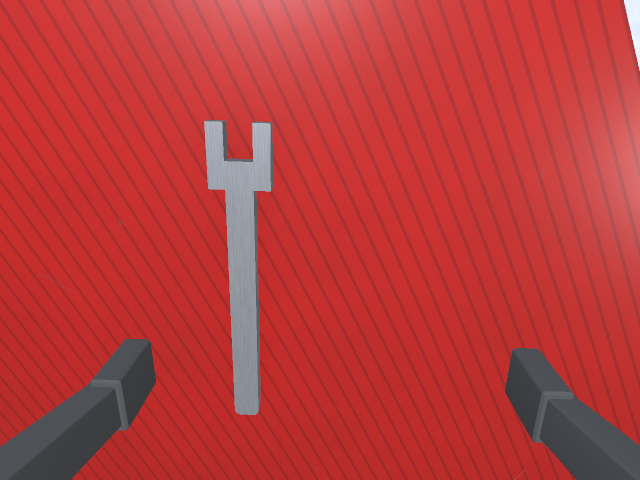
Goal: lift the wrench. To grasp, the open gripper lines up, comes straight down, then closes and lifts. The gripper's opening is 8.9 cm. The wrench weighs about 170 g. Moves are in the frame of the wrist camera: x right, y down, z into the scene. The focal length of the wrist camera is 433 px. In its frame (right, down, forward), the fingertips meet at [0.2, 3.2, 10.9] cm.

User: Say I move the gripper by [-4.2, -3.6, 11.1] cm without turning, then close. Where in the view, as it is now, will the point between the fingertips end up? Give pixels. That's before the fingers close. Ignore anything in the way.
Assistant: [241, 230]

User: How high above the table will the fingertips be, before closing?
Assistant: 0.7 cm

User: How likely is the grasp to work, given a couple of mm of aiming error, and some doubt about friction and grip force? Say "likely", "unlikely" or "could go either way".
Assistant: could go either way
